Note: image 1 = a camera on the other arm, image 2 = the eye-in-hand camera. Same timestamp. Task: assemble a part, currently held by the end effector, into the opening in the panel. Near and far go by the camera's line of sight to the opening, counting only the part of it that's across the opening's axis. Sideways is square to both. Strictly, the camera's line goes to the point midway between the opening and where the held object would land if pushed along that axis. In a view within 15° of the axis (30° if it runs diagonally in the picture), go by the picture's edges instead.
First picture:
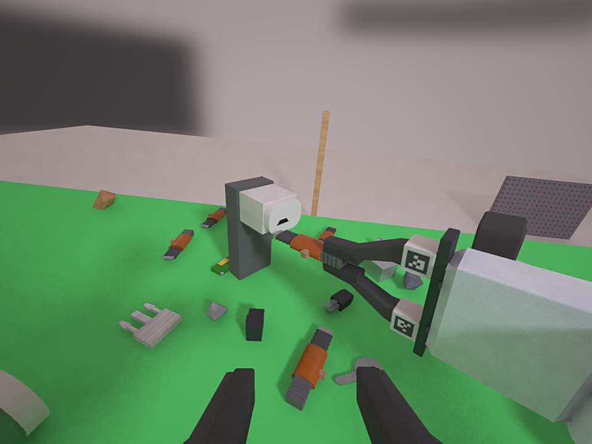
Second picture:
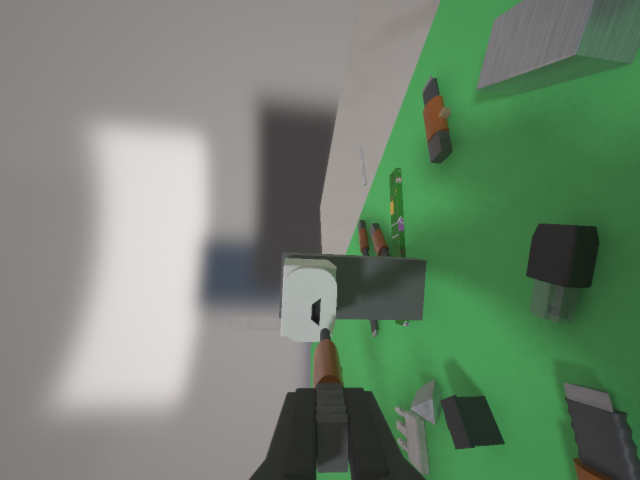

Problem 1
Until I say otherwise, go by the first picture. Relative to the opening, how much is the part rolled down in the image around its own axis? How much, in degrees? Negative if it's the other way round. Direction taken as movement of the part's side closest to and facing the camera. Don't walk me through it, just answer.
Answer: 3
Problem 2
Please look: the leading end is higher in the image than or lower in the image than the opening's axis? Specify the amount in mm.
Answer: Lower, 12.3 mm
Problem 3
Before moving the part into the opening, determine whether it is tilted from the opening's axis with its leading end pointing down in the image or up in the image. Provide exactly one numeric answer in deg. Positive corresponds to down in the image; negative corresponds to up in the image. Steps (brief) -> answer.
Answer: Leading end at (278, 232)
50 mm back along its center line: (320, 250)
If it were straight, that would be at (318, 256)
The difference has a component of 6.3 px up in the image
At about 1.2 px/mm, that's 6.3 / 1.2 = 5.2 mm
Its rear end leans asin(5.2 / 50) = 6° that way, so its leading end points down in the image
Answer: 6
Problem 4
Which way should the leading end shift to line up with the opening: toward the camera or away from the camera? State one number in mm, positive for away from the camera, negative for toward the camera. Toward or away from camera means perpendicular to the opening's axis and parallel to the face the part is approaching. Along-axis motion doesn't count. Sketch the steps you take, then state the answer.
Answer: The first picture: leading end at (278, 232), opening at (283, 221)
The second picture: leading end at (324, 339), opening at (315, 312)
Let g be the gap along the axis, d the offset away from the first picture's camera, and s the offset downward in the first picture
s ≈ 12.3 mm
In the first picture it looks 1.2 mm out along the axis: 0.78 g + 0.63 d - 0.02 s = 1.2
In the second picture it looks 0.4 mm across the axis (right is positive): 0.85 d + 0.53 s = 0.4
Solving: g = 7.7 mm, d = -7.2 mm
Answer: 7.2
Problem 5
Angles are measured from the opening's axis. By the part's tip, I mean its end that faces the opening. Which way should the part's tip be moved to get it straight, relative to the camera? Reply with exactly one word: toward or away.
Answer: toward
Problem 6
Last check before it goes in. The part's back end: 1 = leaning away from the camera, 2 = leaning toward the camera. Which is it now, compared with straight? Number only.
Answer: 2
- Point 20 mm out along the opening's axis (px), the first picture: (297, 229)
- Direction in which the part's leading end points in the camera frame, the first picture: [-0.74, -0.26, 0.62]
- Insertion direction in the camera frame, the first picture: [-0.72, -0.37, 0.59]
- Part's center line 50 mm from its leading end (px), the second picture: (328, 393)
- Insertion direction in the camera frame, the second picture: [-0.12, -0.04, 0.99]
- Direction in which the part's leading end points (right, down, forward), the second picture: [-0.01, 0.00, 1.00]
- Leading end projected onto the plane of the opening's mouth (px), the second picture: (323, 334)
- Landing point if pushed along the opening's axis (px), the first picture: (272, 229)
